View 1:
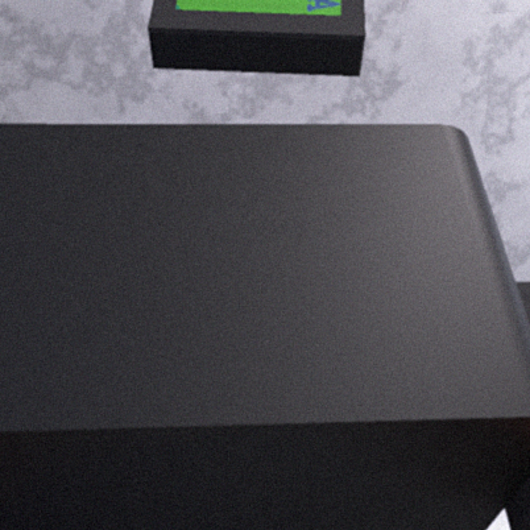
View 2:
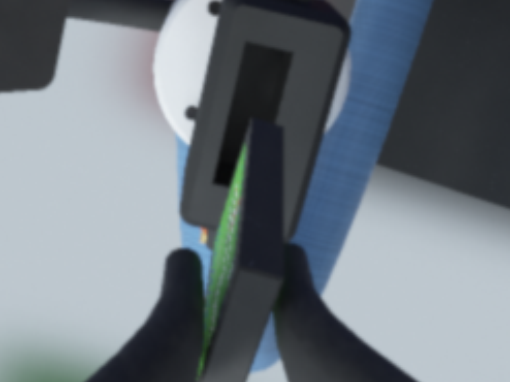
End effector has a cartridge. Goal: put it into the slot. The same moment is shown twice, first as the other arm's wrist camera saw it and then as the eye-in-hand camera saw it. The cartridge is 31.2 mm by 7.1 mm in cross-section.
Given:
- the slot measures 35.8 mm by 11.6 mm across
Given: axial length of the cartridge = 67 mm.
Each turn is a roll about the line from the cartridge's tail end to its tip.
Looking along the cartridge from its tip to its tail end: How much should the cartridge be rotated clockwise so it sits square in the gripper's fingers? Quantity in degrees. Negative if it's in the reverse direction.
18.4

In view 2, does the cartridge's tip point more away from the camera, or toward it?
away

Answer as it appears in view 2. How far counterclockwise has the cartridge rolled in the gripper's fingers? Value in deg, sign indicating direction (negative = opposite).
-18.4

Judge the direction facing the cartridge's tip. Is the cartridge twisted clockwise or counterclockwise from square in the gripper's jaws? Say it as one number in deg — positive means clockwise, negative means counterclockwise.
-18.4
